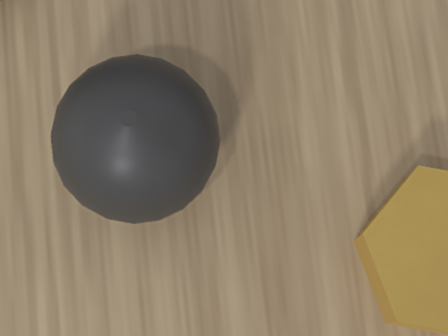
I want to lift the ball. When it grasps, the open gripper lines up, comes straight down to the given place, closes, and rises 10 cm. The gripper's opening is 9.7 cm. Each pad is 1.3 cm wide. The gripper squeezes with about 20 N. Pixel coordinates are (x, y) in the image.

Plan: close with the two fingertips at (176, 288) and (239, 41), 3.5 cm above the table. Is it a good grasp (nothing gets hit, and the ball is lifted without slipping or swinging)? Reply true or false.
false
